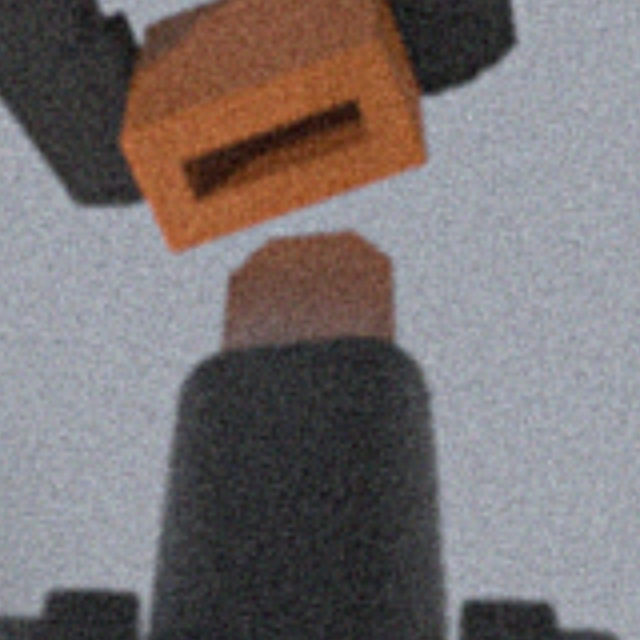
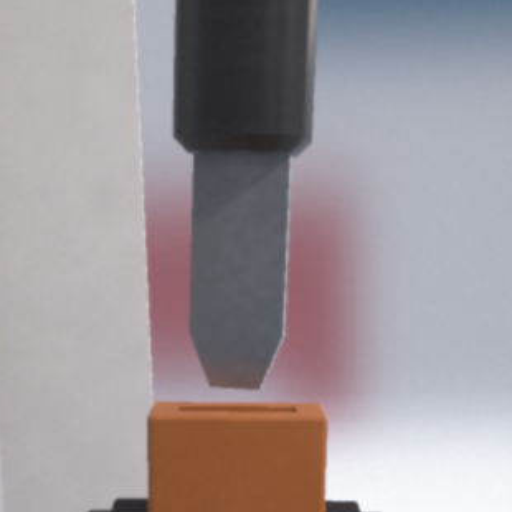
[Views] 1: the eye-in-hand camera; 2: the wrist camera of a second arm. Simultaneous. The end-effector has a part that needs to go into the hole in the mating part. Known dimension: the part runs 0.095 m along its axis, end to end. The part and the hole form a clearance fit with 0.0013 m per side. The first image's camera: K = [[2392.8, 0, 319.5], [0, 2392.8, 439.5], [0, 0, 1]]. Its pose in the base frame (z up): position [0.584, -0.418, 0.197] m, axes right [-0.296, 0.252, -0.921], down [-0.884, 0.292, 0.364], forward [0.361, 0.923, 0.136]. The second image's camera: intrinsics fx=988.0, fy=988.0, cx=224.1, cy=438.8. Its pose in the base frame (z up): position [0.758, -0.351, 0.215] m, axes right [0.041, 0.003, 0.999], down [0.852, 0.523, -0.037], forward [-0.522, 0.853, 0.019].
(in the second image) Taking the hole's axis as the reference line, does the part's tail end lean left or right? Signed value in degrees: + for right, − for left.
1
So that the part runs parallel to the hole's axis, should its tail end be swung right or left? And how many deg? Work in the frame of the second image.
left, 1 degree
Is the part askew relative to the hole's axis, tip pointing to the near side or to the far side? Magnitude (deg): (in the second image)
near side, 1 degree
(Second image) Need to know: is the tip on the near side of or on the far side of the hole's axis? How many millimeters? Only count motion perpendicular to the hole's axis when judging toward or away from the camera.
far side, 8 mm
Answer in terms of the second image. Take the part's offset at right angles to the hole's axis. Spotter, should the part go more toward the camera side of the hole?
Yes
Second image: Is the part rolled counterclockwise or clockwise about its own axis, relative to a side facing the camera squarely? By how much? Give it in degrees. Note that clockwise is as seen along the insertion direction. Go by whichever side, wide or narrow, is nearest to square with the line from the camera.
clockwise, 14 degrees
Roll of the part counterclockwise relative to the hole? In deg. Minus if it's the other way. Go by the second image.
-14
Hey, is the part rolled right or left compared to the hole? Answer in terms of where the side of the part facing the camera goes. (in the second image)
left
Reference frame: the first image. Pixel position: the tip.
[312, 237]
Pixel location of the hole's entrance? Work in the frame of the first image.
[275, 151]
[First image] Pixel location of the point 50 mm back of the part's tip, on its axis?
[303, 530]
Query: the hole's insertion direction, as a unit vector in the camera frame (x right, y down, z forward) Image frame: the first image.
[0.00, -0.45, 0.89]
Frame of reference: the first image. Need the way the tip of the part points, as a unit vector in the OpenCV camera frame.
[0.01, -0.48, 0.88]
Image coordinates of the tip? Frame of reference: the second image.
[234, 388]
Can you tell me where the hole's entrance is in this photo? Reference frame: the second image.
[237, 409]
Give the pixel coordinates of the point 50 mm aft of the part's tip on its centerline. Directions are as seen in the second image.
[246, 30]
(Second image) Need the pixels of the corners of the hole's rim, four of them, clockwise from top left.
[179, 405], [295, 406], [297, 412], [177, 411]
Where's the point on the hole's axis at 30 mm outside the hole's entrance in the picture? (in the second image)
[239, 188]
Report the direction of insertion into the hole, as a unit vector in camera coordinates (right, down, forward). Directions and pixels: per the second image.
[-0.01, 0.98, 0.21]
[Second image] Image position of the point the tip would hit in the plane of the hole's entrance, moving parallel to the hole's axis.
[234, 399]
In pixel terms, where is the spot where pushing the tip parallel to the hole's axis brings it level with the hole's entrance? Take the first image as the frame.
[312, 230]
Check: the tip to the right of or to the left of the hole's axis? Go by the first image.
right
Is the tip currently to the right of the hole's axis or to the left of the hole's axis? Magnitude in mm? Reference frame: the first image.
right, 3 mm
